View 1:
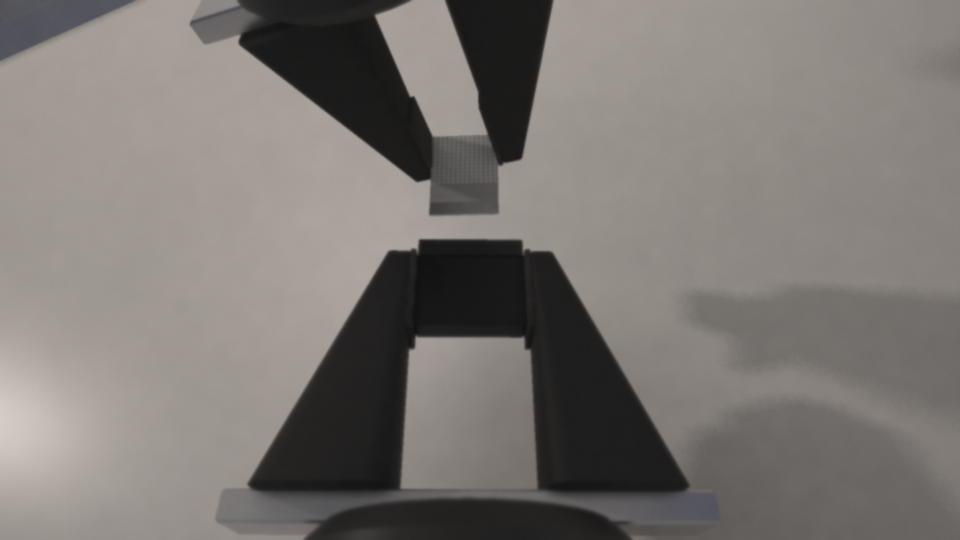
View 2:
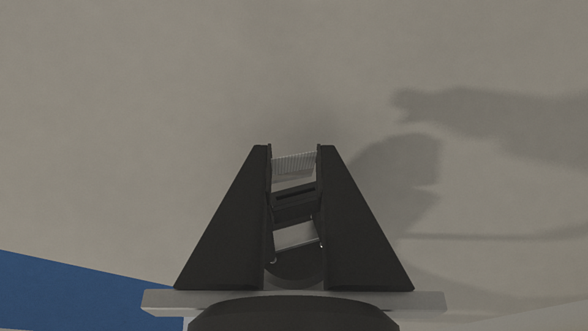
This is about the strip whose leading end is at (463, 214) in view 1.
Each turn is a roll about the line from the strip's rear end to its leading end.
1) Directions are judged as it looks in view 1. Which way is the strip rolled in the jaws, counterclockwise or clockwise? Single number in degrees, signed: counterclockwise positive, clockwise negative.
-13

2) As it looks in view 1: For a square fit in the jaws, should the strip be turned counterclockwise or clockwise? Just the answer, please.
counterclockwise

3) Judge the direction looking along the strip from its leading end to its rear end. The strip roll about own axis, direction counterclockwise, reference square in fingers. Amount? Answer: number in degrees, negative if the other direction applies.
-13
